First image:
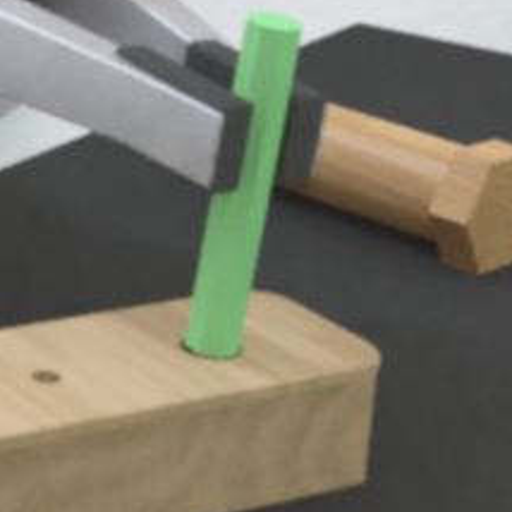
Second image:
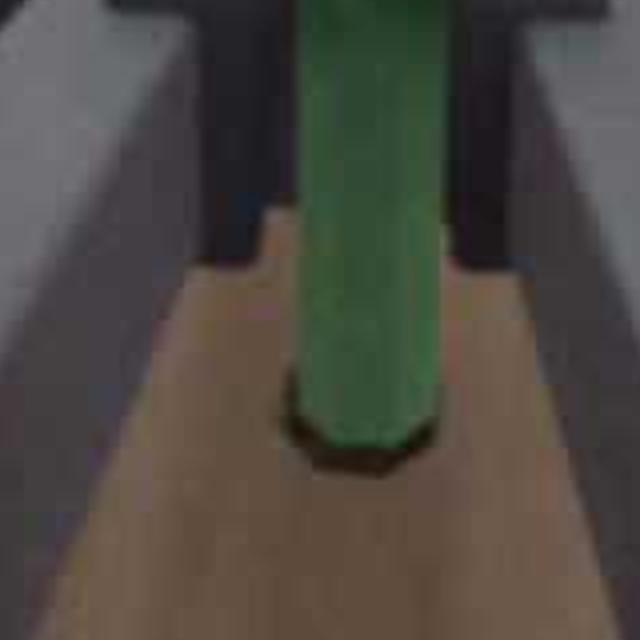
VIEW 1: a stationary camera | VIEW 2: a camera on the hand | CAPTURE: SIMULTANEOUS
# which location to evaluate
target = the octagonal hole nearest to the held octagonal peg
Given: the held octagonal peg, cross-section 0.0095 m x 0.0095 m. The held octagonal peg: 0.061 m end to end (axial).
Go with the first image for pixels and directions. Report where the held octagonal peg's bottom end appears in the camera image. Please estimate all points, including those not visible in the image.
x=211, y=344
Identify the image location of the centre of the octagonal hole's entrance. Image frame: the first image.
x=211, y=346
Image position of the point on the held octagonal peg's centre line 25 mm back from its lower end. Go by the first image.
x=236, y=215
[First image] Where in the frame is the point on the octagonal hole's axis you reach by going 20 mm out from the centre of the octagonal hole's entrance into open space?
x=220, y=240
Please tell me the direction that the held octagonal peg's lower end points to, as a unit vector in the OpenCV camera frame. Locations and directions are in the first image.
[-0.14, 0.95, 0.26]
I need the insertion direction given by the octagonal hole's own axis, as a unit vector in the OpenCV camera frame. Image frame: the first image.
[-0.06, 0.98, 0.20]
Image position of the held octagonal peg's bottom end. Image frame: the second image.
x=368, y=390
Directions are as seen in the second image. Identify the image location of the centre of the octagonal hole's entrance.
x=360, y=403
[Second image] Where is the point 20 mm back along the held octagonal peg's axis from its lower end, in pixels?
x=371, y=148
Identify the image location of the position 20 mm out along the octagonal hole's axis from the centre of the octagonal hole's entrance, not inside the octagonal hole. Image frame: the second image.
x=372, y=183
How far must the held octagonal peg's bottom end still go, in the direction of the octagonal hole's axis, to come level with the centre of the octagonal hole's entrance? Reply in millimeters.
0.7 mm
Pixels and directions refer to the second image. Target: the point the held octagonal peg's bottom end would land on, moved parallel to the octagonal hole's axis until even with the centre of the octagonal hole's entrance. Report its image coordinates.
x=367, y=397
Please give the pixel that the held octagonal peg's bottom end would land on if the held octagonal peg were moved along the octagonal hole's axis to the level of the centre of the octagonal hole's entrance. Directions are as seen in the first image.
x=211, y=348
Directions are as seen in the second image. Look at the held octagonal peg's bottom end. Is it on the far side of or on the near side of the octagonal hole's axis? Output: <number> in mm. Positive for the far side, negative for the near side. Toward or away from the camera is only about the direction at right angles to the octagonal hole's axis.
0.6
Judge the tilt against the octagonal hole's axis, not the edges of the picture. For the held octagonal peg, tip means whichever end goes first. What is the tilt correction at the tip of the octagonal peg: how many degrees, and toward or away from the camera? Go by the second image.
6° away from the camera
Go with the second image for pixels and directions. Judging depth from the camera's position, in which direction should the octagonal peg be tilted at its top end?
Toward the camera's position
